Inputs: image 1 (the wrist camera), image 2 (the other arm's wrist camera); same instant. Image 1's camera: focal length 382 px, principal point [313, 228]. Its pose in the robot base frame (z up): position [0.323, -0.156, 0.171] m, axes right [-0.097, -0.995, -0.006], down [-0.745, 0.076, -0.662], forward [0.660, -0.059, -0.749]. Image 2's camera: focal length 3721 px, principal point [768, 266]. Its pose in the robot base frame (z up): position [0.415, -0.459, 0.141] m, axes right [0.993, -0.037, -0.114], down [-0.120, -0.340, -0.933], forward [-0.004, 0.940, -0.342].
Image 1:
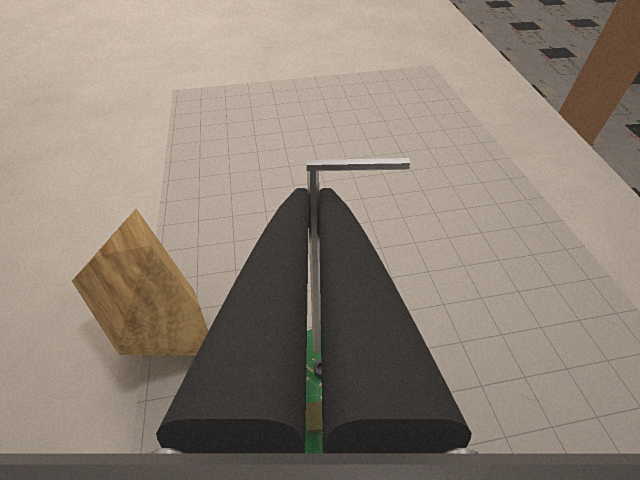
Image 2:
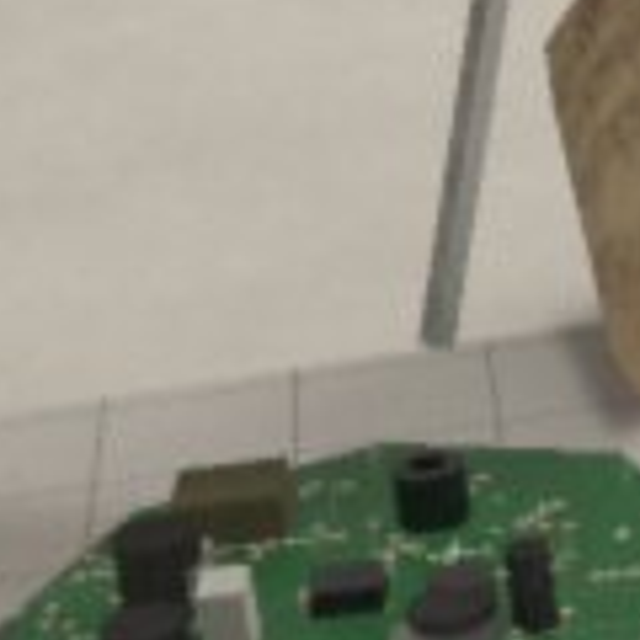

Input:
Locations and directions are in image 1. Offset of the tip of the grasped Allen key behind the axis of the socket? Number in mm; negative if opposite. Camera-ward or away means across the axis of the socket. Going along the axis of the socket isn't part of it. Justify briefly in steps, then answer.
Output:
Image 1: tip at [317, 350], socket at [321, 366]
Image 2: tip at [436, 343], socket at [426, 463]
Let g be the gap along the axis, d the offset away from image 1's camera, and s the offset to the right in image 1
s ≈ -1.7 mm
In image 1 it looks 5.7 mm out along the axis: 0.37 g + 0.93 d + 0.01 s = 5.7
In image 2 it looks 10.0 mm out along the axis: 0.93 g - 0.09 d - 0.37 s = 10.0
Solving: g = 10.3 mm, d = 2.1 mm
Answer: 2.1
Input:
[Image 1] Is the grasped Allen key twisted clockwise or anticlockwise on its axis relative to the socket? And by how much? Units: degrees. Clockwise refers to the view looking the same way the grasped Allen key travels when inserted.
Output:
Hard to tell from this view: somewhere between 15 degrees clockwise and 13 degrees anticlockwise. A closer look or another angle would help.
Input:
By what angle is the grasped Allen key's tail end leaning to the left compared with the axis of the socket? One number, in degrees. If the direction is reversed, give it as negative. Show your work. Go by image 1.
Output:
Tip at [317, 350]
50 mm back along its center line: [314, 243]
If it were straight, that would be at [317, 277]
The difference has a component of 3.7 px to the left
At about 3.31 px/mm, that's 3.7 / 3.31 = 1.1 mm
Its tail end leans asin(1.1 / 50) = 1° that way, so its tip points to the right
Answer: 1
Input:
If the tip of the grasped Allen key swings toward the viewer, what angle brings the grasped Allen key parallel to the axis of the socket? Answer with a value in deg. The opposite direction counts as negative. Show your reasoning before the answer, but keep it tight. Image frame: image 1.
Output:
Tip at [317, 350]
50 mm back along its center line: [314, 243]
If it were straight, that would be at [317, 277]
The difference has a component of 37.9 px away from the viewer
At about 2.66 px/mm, that's 37.9 / 2.66 = 14.2 mm
Its tail end leans asin(14.2 / 50) = 16° that way, so its tip points toward the viewer
Answer: -16
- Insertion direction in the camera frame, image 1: [0.01, 0.66, 0.75]
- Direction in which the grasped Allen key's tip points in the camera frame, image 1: [0.02, 0.85, 0.53]
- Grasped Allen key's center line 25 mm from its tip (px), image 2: [479, 67]
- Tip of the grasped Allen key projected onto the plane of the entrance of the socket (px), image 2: [453, 454]
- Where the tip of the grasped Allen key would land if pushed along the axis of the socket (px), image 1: [317, 361]
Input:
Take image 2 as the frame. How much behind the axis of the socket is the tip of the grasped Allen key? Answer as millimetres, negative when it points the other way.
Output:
1.2
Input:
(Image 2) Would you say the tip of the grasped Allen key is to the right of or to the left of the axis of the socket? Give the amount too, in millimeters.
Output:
Right, 2.4 mm
